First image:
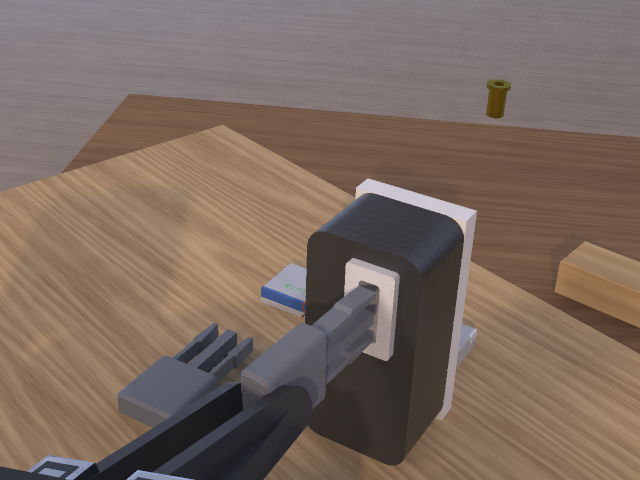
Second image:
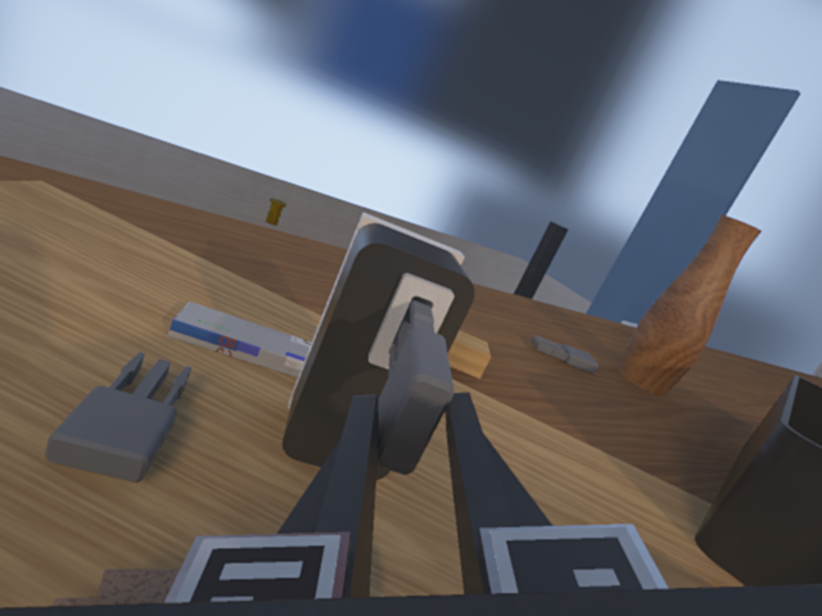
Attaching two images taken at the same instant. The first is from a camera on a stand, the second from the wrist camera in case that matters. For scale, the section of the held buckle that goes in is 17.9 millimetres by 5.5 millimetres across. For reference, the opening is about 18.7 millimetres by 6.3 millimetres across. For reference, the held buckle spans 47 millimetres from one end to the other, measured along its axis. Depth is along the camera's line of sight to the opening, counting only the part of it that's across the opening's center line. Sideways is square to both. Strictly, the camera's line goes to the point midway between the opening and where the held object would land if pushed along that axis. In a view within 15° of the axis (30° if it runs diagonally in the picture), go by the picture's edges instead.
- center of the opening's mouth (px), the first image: (367, 312)
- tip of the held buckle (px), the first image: (366, 313)
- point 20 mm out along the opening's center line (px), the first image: (328, 351)
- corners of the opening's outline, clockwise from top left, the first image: (358, 279), (380, 286), (375, 344), (355, 336)
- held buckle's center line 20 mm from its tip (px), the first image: (322, 352)
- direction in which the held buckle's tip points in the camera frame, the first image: [0.58, -0.43, 0.69]
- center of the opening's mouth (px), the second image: (410, 328)
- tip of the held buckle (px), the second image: (410, 329)
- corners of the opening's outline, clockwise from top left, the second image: (413, 294), (435, 302), (407, 361), (386, 354)
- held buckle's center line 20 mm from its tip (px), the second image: (411, 363)
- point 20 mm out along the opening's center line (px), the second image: (418, 361)
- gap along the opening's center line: 0.6 mm
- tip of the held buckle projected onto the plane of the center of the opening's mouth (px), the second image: (410, 328)
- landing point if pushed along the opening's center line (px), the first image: (367, 312)
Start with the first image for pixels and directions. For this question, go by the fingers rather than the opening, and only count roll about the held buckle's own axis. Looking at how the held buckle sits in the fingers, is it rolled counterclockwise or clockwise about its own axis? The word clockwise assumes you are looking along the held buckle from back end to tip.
clockwise
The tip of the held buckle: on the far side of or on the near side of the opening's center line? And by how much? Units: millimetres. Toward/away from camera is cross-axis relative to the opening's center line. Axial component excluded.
0.1 mm to the far side
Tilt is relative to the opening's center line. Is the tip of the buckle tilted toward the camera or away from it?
toward
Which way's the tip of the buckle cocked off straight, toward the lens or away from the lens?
Toward
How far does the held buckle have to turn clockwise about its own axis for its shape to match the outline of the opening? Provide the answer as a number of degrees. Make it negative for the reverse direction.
0
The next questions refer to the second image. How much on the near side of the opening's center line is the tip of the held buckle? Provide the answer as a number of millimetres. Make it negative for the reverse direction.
0.0
